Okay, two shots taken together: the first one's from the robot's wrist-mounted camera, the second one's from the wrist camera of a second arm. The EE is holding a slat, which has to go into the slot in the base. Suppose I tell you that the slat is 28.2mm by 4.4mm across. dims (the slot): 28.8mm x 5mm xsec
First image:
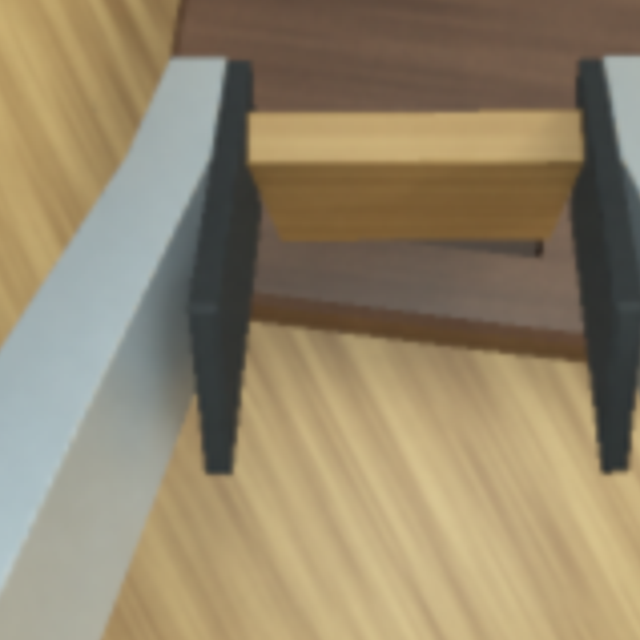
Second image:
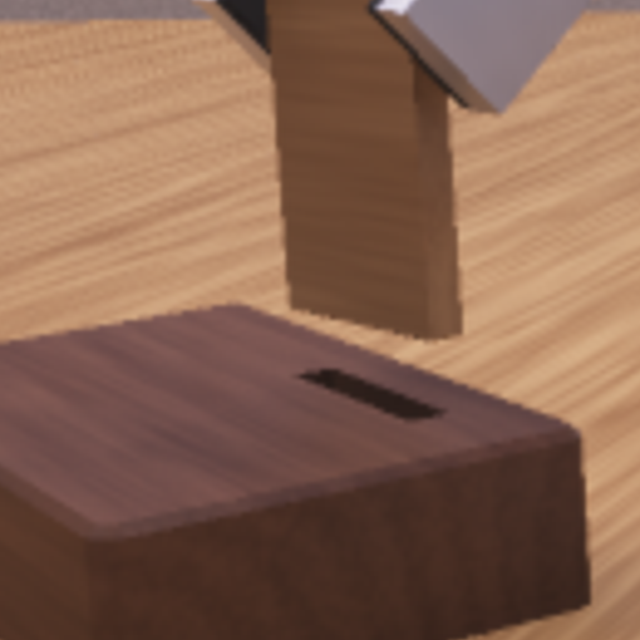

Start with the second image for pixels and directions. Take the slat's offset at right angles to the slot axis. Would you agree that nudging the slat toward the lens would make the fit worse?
No

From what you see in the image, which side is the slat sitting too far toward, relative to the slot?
The right
